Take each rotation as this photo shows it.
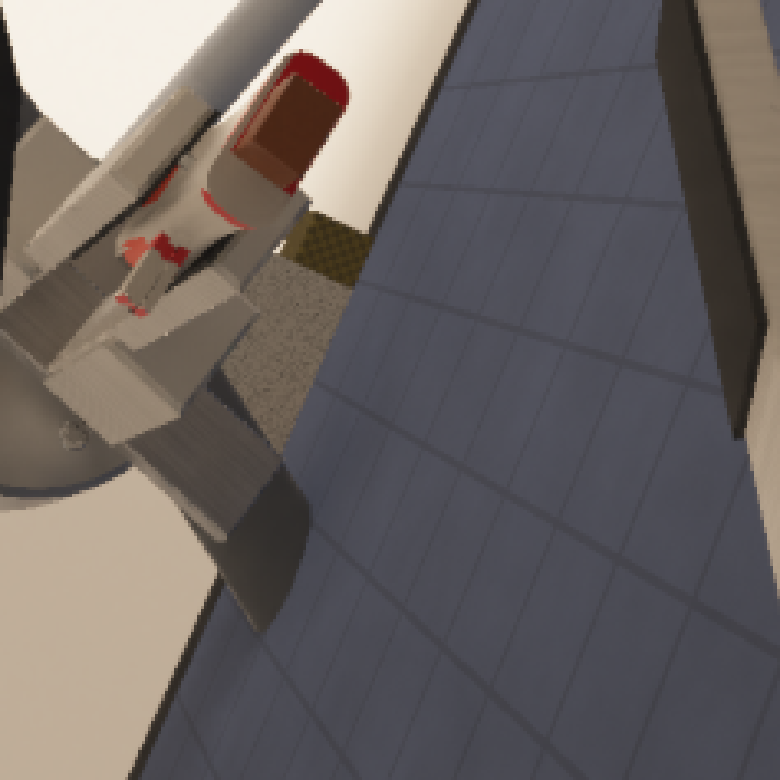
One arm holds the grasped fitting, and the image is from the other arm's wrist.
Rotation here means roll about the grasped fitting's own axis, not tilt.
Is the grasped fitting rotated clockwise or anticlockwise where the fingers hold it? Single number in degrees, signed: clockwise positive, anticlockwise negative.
-7
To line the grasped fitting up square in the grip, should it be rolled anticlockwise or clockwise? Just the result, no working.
clockwise
